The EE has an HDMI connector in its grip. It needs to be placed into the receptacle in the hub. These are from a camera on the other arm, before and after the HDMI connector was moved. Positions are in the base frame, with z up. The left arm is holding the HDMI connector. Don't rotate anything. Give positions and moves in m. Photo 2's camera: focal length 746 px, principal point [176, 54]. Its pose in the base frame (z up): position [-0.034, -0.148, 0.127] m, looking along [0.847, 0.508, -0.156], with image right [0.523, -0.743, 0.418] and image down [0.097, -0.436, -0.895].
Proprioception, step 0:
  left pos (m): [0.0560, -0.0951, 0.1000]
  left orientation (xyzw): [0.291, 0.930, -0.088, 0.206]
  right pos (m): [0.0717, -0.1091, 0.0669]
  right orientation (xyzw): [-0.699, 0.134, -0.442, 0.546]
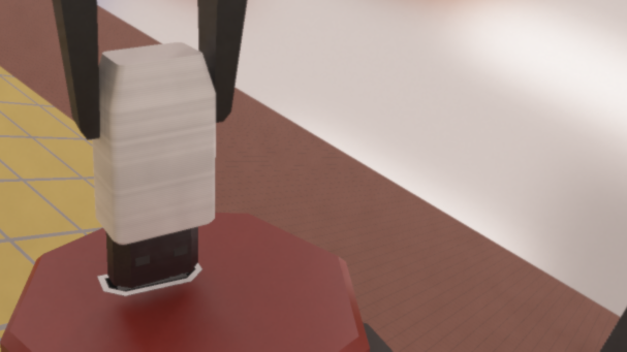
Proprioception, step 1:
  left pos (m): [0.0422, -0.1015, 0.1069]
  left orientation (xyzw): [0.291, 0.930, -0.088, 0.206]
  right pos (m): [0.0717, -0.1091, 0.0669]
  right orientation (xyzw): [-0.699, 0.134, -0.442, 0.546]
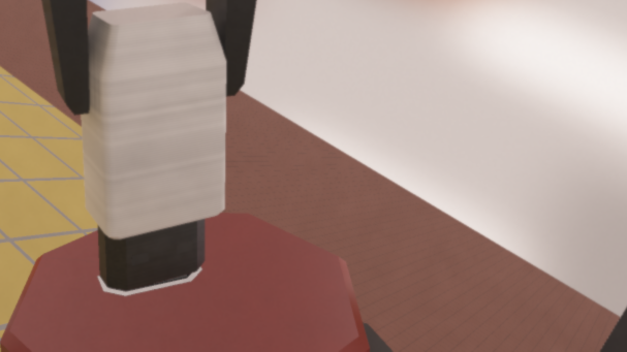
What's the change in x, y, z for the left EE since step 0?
[-0.0138, -0.0064, 0.0069]
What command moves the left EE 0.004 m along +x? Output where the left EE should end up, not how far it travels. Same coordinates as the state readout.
[0.0462, -0.1015, 0.1069]
